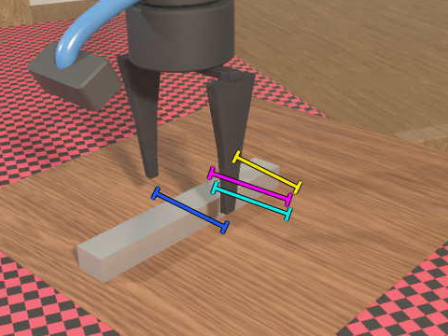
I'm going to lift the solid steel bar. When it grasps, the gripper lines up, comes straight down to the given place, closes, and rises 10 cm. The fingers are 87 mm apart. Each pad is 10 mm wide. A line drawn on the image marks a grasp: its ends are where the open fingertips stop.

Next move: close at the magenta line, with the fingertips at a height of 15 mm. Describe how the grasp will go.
It swings in the fingers, since they grip too far from its center of mass.
